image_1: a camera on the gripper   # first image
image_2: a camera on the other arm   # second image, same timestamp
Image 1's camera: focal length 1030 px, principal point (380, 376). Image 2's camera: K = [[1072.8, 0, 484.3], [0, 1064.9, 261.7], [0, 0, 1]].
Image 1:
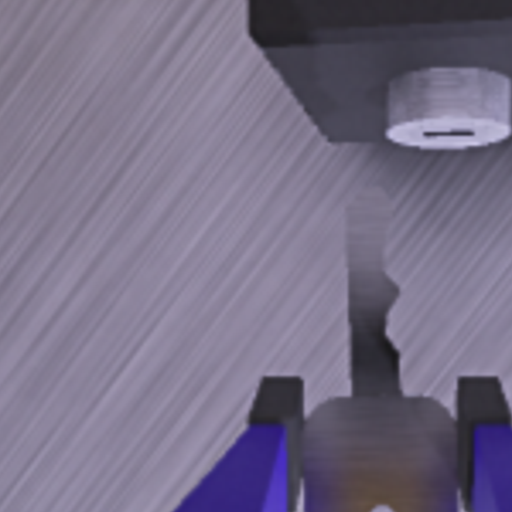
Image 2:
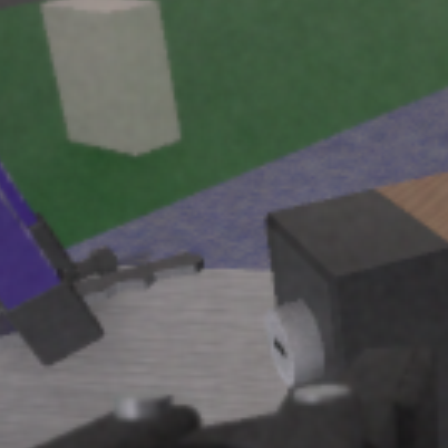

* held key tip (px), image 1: (372, 187)
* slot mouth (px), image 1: (448, 133)
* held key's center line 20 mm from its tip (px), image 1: (376, 318)
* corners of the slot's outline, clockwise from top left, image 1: (422, 132), (473, 130), (474, 134), (424, 136)
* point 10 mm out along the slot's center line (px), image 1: (449, 190)
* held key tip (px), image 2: (202, 261)
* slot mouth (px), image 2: (279, 347)
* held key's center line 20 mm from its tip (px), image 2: (124, 282)
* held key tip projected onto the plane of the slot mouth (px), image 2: (255, 248)
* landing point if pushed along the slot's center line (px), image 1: (371, 96)

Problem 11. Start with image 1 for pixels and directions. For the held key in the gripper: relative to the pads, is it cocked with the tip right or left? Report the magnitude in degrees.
2 degrees left

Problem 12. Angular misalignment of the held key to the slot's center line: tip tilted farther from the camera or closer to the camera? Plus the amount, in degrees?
2 degrees closer

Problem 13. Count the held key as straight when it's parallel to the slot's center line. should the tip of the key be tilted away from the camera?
yes

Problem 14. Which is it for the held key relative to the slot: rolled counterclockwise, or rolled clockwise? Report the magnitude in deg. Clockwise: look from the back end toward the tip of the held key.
Hard to tell from this view: somewhere between 26 degrees clockwise and 4 degrees counterclockwise. I'd look again from closer, or from another side.

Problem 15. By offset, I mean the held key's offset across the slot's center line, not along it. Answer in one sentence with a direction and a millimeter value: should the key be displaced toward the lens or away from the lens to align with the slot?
It should be displaced 24.1 mm away from the lens.

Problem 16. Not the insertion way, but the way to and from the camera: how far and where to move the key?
24.1 mm farther from the camera

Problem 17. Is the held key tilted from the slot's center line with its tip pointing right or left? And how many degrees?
1 degree left

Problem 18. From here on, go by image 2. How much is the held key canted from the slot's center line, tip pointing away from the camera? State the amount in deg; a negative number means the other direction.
0
